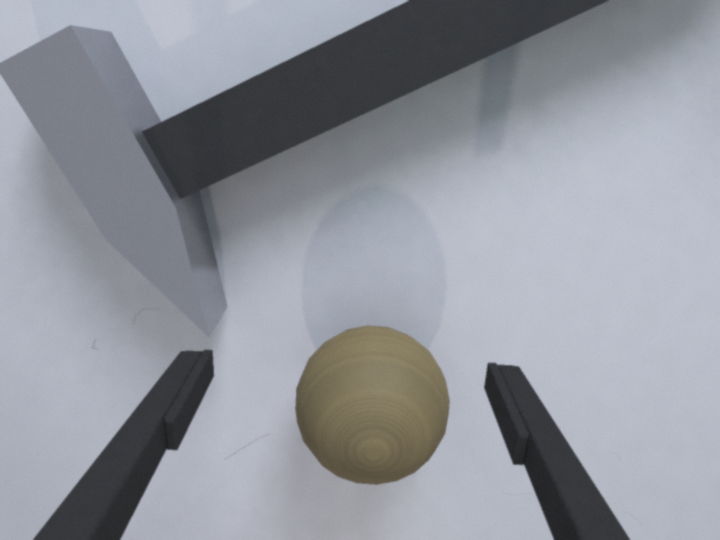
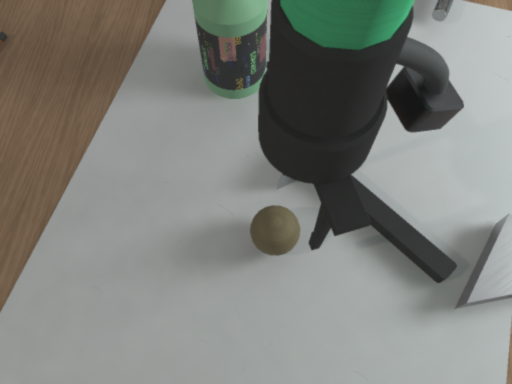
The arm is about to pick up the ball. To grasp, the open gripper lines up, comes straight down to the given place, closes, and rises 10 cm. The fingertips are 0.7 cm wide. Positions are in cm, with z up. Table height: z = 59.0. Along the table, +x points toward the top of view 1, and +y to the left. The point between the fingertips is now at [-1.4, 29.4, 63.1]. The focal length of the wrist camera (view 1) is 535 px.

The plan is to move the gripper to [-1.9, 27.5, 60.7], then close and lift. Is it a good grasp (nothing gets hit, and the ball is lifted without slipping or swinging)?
No.
